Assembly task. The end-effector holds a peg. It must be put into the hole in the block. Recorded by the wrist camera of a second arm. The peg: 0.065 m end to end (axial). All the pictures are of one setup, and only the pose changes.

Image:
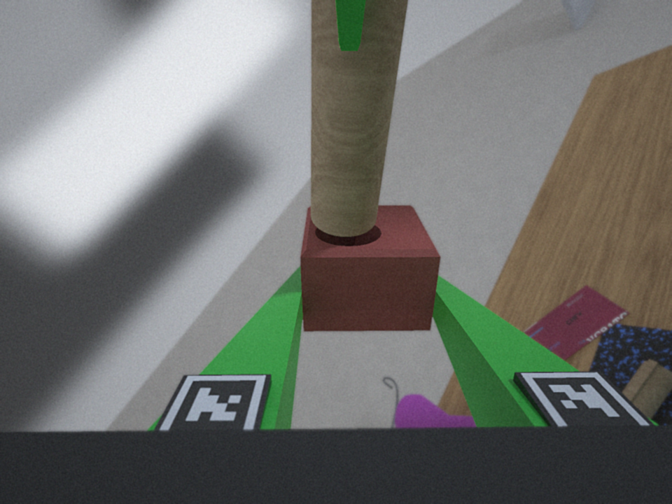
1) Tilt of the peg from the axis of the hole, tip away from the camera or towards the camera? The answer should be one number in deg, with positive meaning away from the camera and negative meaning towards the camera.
15.3

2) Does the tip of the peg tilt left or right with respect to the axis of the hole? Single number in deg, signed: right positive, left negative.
-3.0

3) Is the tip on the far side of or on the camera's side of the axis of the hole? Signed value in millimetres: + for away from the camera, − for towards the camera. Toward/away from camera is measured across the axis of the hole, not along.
1.3
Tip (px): (343, 215)
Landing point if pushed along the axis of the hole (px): (343, 230)

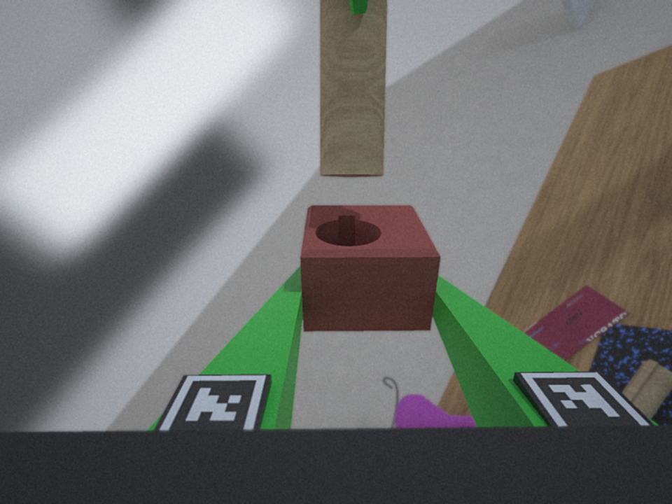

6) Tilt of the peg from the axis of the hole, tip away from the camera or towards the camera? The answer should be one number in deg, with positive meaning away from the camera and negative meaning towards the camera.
-18.4

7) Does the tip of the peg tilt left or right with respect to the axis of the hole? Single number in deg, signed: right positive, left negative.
0.5

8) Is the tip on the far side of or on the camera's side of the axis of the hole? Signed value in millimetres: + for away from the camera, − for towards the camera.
12.1
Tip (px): (351, 175)
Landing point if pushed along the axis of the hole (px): (350, 218)

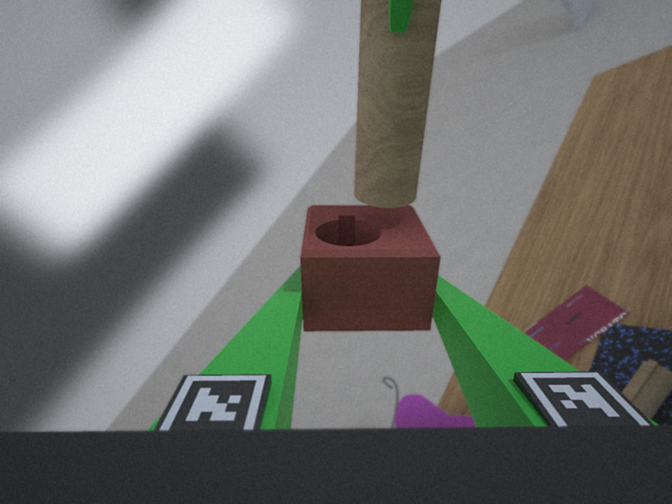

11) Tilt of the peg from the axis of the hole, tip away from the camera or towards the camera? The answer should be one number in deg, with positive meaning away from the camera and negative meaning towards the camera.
5.1

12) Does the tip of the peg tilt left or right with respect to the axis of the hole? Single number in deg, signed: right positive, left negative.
-0.8

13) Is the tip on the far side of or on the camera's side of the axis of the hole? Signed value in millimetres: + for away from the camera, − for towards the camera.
12.8
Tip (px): (384, 194)
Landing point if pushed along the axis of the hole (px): (383, 218)

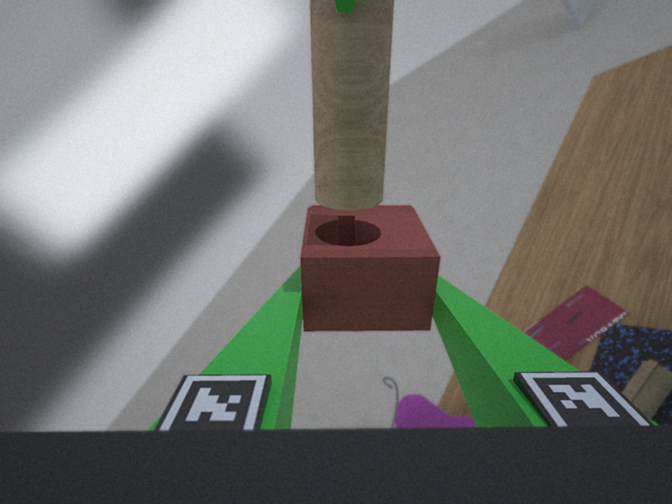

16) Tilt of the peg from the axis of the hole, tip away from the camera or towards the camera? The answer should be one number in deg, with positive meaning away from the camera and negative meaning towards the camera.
-0.1

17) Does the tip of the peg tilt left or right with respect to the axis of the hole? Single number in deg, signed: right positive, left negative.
0.1

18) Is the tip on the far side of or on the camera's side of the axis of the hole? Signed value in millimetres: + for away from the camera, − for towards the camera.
-0.1
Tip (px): (348, 198)
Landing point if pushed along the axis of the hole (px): (348, 231)

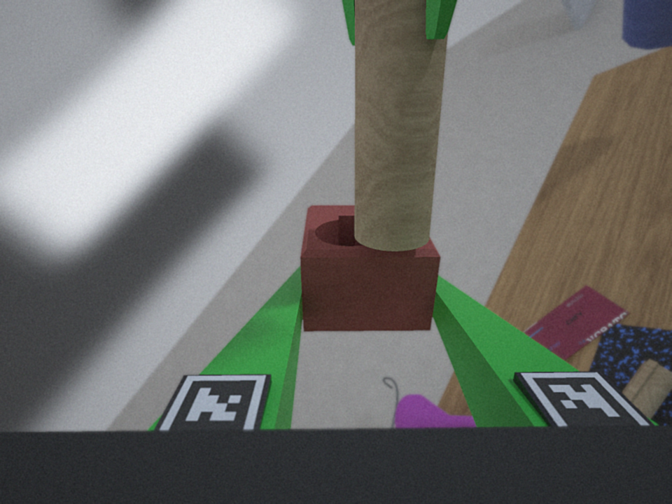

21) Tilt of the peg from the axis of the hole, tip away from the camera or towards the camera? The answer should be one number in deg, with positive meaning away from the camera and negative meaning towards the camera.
-1.7

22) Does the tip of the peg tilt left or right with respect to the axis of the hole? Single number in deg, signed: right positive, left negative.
1.3

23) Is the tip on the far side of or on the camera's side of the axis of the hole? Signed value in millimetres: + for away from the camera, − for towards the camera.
-13.9
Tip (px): (391, 235)
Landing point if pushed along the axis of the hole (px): (390, 252)
